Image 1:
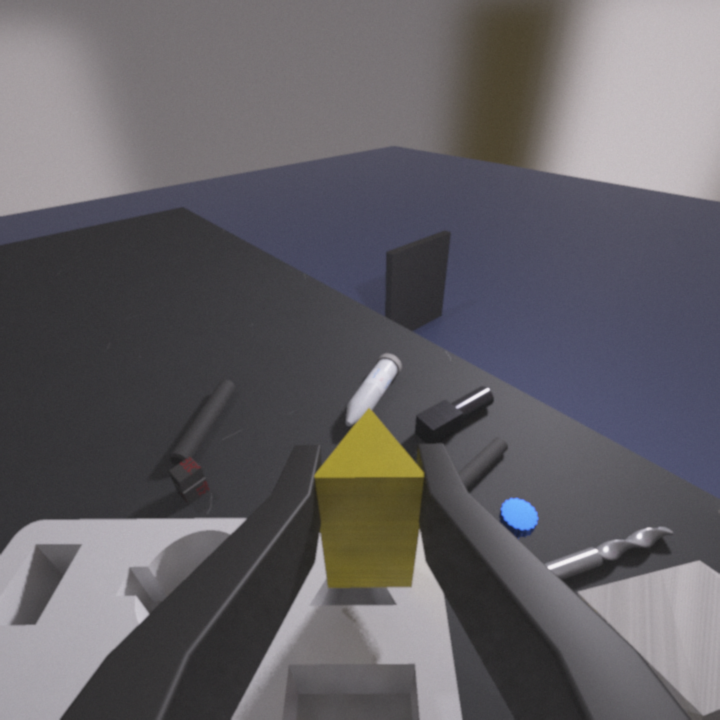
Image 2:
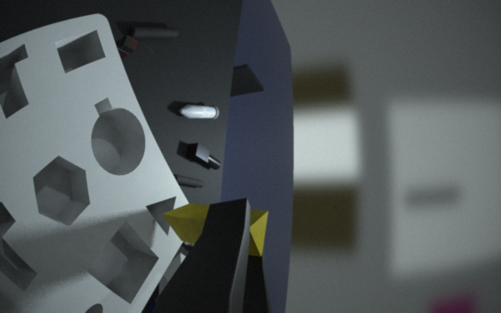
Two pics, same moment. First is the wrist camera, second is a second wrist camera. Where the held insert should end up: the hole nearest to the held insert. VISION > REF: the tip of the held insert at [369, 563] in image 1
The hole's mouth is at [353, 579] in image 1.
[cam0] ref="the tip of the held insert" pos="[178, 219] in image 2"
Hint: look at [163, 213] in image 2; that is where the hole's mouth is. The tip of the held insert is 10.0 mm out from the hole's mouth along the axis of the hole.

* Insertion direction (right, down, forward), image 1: [0.01, 0.81, 0.59]

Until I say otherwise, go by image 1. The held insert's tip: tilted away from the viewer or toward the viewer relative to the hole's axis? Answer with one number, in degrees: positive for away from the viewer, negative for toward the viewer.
1
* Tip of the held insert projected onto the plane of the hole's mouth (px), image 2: [168, 217]
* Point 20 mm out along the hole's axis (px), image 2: [184, 216]

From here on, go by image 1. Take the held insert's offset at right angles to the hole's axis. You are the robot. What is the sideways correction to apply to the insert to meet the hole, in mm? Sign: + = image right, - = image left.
-6.0 mm

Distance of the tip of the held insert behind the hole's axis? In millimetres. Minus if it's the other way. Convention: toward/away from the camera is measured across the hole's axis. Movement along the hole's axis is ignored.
0.5
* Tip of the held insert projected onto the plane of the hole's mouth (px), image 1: [369, 576]
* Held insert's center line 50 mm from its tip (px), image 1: [369, 477]
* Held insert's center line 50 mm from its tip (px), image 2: [242, 229]

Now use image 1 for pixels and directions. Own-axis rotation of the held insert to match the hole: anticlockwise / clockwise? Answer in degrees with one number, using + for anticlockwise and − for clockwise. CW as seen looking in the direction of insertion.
0

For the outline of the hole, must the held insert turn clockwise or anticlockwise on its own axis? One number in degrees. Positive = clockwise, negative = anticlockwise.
0
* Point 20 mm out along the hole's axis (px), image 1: [351, 550]
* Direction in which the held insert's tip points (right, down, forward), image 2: [-0.91, 0.03, 0.41]

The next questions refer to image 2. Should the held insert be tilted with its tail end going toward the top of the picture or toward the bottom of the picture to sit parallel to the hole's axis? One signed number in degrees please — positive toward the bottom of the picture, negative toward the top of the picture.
-1
